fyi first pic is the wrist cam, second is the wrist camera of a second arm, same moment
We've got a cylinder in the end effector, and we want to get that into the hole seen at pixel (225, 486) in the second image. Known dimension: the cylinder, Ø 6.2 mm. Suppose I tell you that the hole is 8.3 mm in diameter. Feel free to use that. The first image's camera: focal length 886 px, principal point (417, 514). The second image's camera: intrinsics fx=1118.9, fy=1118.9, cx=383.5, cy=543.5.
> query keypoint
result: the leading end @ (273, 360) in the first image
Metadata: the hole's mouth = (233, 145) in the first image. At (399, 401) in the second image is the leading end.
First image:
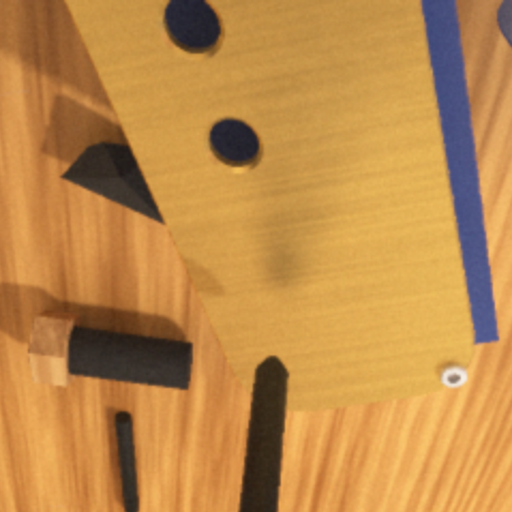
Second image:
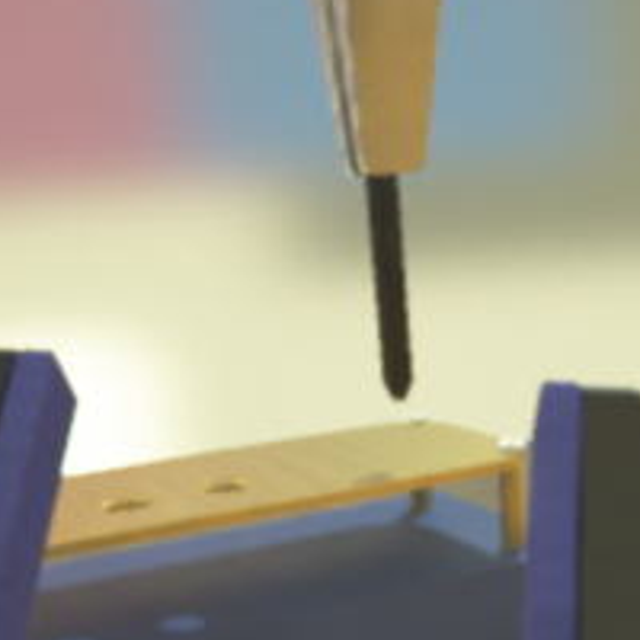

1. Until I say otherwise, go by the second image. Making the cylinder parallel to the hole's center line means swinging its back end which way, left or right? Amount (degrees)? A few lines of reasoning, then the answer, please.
Leading end at (399, 401)
30 mm back along its center line: (386, 240)
If it were straight, that would be at (389, 240)
The difference has a component of 2.9 px left
At about 5.37 px/mm, that's 2.9 / 5.37 = 0.5 mm
Its back end leans asin(0.5 / 30) = 1° that way, so its leading end points right
Answer: right, 1°
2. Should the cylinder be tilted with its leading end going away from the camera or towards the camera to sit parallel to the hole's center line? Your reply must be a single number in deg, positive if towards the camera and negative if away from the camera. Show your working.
If it were straight, the cylinder would be seen about 80° from end-on
It's seen about 81° from end-on
Its back end leans 81 - 80 = 1° away from the camera, so its leading end points towards the camera
Answer: -1
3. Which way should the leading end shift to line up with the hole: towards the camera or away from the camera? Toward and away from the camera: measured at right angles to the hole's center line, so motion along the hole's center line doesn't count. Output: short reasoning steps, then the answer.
The second image: leading end at (399, 401), hole at (225, 486)
The first image: leading end at (273, 360), hole at (233, 145)
Let g be the gap along the axis, d the offset away from the second image's camera, and s the offset to the right in the second image
s ≈ 34.3 mm
In the second image it looks 13.1 mm out along the axis: 0.97 g + 0.23 d - 0.02 s = 13.1
In the first image it looks 14.8 mm across the axis (right is positive): 0.99 d + 0.13 s = 14.8
Solving: g = 11.7 mm, d = 10.4 mm
Answer: towards
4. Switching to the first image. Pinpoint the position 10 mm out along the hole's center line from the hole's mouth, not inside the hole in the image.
(226, 179)
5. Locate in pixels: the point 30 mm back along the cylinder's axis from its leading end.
(261, 480)
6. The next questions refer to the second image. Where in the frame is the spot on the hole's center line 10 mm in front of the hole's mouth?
(219, 433)
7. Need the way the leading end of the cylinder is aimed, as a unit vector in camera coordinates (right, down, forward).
[0.08, 0.96, 0.28]
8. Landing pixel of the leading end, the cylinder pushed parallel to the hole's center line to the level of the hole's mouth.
(403, 459)
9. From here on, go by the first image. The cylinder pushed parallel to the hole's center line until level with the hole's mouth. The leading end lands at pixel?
(277, 320)
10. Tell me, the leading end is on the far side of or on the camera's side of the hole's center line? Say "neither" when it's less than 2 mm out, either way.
far side
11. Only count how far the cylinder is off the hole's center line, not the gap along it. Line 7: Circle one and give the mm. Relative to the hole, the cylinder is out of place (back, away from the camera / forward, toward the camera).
Back, away from the camera, 33.6 mm
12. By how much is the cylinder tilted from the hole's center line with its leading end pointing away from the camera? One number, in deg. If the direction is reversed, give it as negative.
+1
